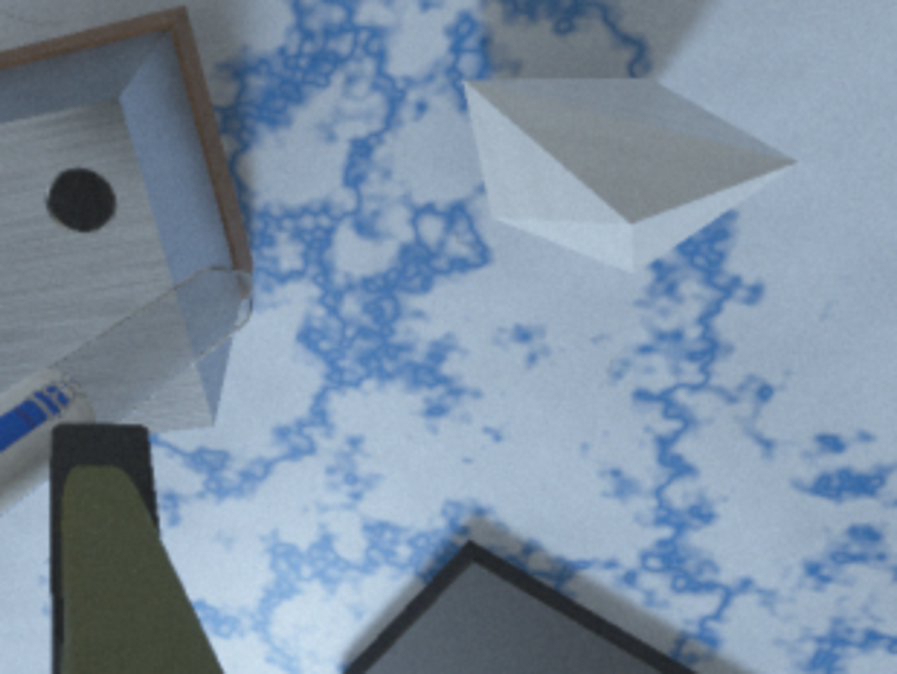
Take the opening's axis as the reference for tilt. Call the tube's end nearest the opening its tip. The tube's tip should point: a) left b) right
a
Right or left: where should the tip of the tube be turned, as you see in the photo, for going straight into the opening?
left
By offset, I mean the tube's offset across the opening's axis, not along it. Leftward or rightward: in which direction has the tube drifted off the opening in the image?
Rightward
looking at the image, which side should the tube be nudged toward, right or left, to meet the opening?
left
